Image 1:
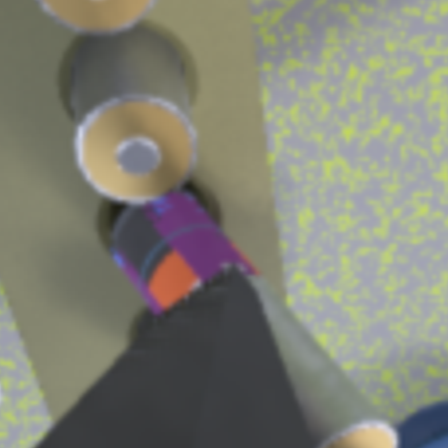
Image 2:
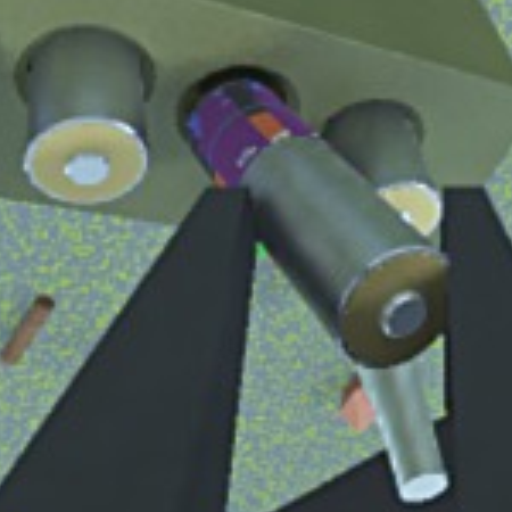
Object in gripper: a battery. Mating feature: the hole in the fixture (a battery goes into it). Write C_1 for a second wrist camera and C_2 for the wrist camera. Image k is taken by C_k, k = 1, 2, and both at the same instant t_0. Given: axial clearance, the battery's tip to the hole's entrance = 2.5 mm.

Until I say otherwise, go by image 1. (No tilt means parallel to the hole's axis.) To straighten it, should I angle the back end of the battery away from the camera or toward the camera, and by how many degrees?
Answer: Toward the camera, 4.2 degrees

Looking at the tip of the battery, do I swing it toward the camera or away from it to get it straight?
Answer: Away

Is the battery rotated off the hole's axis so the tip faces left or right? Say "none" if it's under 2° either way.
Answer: left
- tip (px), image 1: (156, 230)
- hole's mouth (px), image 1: (159, 223)
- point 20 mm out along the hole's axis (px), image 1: (172, 311)
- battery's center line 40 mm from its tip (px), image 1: (302, 413)
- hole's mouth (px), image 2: (238, 113)
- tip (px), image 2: (235, 126)
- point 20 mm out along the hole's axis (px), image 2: (257, 212)
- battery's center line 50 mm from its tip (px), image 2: (400, 311)
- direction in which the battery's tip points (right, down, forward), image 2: [-0.48, -0.35, 0.80]
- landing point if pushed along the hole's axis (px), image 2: (233, 115)
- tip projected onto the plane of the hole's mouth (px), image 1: (155, 220)

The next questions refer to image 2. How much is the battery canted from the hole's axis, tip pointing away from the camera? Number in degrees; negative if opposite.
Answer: +15.5

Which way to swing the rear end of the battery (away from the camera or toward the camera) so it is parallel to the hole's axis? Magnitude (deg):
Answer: away, 15.5°
